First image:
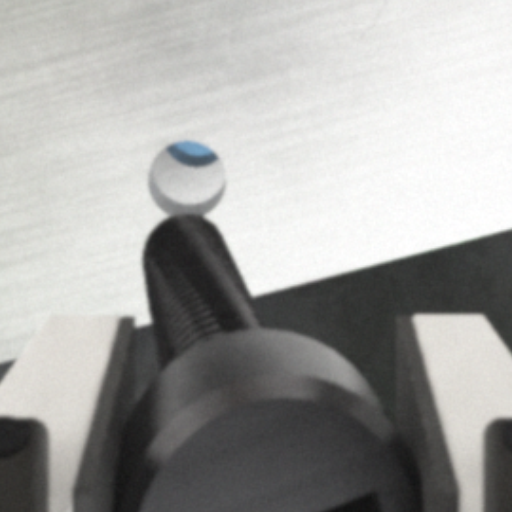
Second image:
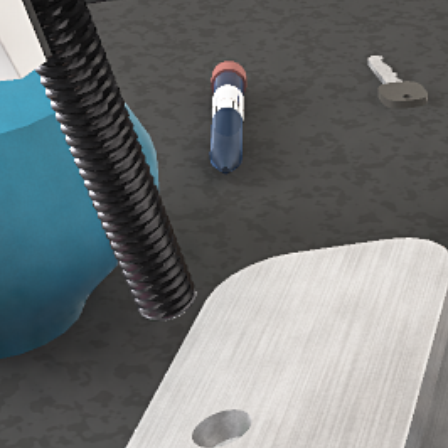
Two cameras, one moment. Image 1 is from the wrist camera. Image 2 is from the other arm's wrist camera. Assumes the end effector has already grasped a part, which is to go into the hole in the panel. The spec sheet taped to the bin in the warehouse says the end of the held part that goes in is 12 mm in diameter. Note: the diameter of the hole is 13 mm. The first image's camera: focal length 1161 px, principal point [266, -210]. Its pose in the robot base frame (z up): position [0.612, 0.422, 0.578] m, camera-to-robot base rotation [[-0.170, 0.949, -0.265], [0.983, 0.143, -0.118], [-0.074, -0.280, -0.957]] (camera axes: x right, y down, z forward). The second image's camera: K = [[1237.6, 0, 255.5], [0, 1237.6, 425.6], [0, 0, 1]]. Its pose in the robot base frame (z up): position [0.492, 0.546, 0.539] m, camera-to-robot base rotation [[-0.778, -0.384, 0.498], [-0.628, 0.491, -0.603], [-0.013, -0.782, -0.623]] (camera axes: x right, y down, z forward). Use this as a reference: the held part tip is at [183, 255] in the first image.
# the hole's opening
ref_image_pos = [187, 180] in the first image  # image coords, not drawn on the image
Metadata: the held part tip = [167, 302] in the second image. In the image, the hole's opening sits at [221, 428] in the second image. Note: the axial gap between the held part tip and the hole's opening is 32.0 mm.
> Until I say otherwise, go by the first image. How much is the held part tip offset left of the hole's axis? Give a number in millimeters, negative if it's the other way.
-2
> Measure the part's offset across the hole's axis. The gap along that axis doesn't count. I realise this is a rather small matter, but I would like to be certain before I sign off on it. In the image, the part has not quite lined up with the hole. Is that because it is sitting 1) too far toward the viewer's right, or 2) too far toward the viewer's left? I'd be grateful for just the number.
1
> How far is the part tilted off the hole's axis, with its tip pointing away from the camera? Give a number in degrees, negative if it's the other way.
9
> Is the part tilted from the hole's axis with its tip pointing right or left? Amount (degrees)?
Left, 7°
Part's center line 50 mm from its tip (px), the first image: [227, 393]
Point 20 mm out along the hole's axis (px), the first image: [177, 225]
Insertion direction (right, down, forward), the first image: [0.00, 0.00, 1.00]
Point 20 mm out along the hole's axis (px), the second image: [190, 348]
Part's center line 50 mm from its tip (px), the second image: [76, 74]
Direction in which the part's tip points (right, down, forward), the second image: [0.25, 0.67, 0.69]
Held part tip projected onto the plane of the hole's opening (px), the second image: [219, 433]
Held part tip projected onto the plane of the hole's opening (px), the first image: [197, 177]
